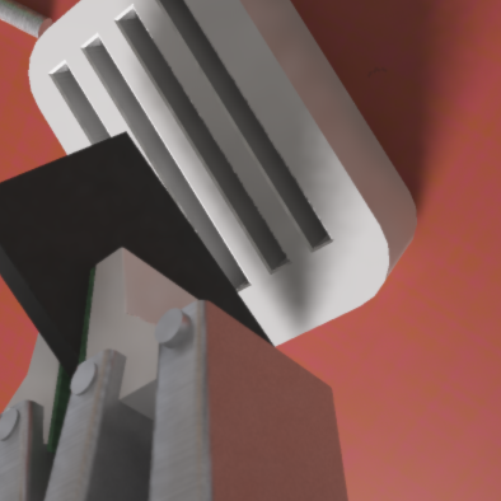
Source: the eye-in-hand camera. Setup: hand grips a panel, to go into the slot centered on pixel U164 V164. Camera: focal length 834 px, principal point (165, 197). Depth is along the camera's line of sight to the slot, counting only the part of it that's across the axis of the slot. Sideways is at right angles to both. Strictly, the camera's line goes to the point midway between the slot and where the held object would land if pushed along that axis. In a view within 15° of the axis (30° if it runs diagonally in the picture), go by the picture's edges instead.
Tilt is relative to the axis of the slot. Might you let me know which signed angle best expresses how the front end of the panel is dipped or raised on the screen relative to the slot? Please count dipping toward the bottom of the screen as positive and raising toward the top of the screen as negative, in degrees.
-2°

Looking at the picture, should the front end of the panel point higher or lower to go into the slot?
lower

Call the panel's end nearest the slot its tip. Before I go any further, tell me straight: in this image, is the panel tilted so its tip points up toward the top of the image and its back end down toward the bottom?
Yes

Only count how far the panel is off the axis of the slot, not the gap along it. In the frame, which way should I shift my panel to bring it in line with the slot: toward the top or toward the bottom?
top

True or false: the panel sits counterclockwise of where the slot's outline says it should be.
True.
